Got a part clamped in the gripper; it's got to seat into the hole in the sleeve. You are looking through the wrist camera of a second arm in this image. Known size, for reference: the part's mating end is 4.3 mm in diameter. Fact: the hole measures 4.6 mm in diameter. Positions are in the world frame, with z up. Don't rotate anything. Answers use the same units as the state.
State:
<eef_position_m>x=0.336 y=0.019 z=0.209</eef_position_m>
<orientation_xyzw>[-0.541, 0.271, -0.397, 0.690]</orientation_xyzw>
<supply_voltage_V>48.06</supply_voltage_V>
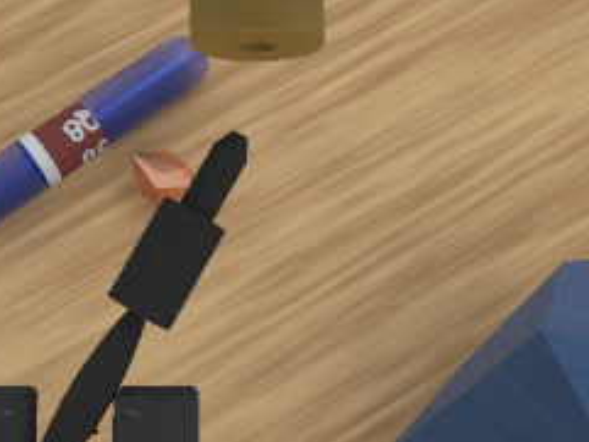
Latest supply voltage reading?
48.06 V
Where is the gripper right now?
x=0.336 y=0.019 z=0.209
